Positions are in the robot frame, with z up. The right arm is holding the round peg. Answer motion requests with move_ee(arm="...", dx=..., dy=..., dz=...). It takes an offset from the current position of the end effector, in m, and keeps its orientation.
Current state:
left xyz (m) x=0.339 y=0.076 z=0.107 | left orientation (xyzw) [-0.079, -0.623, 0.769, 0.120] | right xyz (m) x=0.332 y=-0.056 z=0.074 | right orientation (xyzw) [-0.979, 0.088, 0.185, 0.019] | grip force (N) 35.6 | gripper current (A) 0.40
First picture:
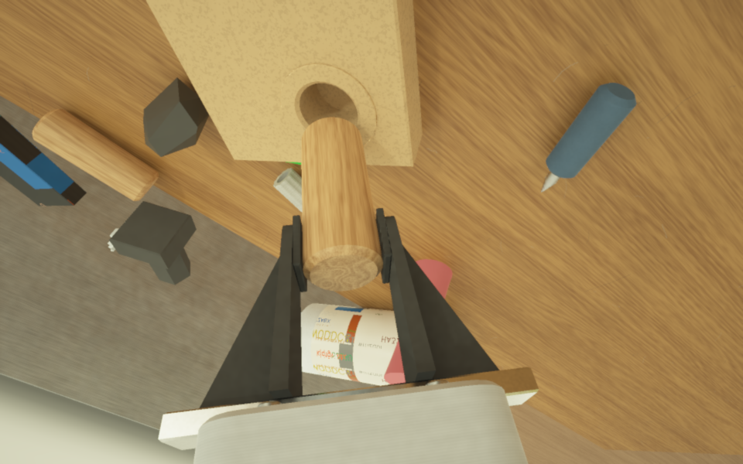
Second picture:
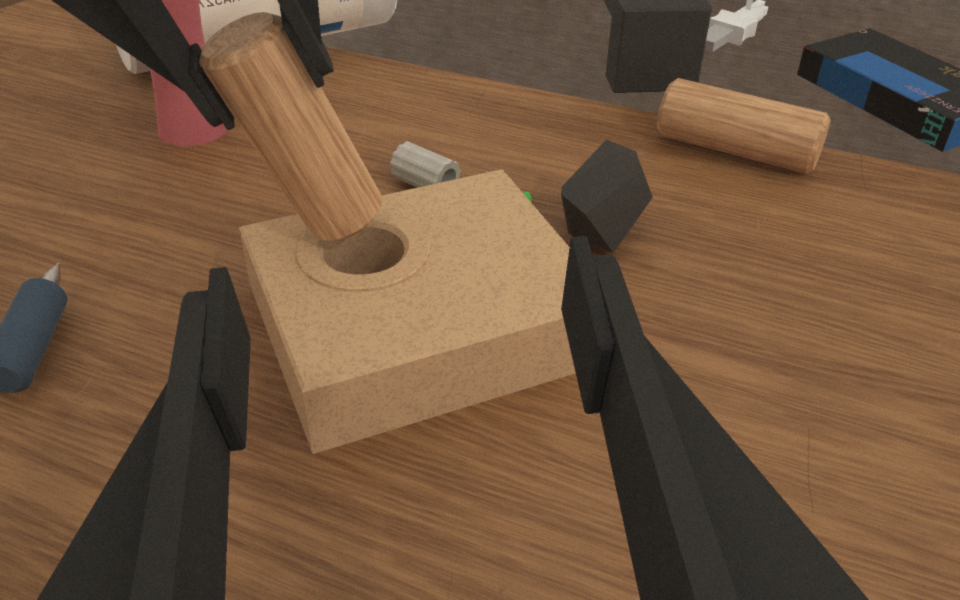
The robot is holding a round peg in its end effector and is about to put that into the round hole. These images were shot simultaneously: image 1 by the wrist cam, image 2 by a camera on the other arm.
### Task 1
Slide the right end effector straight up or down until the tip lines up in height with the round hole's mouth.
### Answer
move_ee(arm="right", dx=0.000, dy=0.000, dz=-0.006)
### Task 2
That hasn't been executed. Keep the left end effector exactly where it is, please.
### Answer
move_ee(arm="left", dx=0.000, dy=0.000, dz=0.000)
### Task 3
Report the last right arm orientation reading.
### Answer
[-0.979, 0.088, 0.185, 0.019]
